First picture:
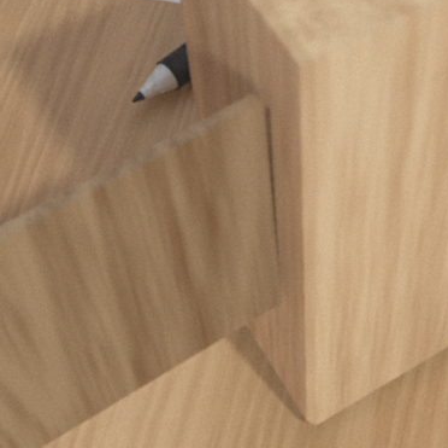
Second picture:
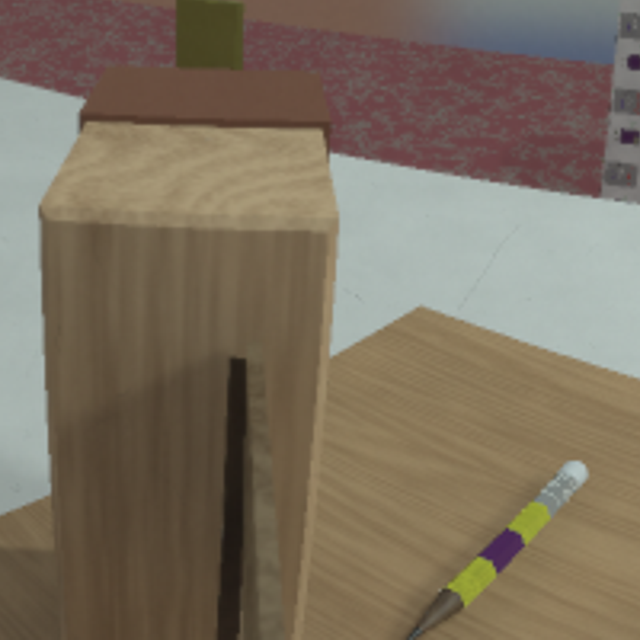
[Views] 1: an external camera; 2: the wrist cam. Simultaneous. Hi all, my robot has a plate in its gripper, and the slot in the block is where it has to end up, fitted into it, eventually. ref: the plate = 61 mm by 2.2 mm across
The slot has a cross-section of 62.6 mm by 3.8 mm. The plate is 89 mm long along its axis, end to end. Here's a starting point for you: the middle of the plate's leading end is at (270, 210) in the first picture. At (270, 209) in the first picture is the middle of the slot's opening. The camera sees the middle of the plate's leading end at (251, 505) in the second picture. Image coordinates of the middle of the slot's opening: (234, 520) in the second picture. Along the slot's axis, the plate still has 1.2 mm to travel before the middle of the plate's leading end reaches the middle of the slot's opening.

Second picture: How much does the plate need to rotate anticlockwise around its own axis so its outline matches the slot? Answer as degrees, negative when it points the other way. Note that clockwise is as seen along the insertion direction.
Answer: -1.9
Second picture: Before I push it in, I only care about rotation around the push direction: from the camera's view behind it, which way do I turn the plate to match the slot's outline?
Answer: Clockwise
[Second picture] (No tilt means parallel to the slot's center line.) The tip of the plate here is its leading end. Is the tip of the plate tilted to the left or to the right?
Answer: The tip is tilted to the left.
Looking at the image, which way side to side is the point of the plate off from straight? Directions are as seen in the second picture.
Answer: Left
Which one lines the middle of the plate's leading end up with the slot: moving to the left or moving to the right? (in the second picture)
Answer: Left
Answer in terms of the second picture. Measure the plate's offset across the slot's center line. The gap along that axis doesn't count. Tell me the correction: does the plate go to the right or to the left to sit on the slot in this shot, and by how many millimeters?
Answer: To the left, 3 millimeters
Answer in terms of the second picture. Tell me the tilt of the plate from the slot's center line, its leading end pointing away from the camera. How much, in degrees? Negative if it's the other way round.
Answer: -0.1
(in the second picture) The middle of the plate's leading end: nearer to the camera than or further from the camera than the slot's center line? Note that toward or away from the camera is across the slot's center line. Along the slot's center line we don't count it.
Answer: Nearer
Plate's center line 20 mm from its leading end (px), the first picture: (164, 271)
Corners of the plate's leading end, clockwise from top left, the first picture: (256, 93), (264, 103), (282, 301), (275, 293)
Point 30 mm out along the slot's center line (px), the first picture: (108, 293)
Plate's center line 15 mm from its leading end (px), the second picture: (254, 569)
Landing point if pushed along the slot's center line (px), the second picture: (252, 500)
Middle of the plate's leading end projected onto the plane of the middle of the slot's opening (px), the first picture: (277, 207)
